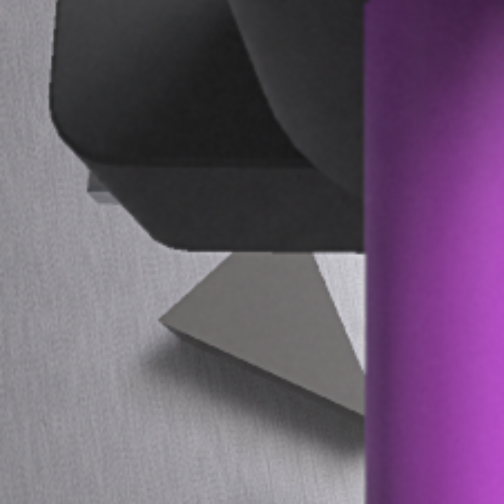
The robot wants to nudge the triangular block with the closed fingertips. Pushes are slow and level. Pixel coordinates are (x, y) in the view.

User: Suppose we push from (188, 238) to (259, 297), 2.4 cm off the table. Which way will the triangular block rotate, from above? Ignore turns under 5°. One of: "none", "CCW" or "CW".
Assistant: none
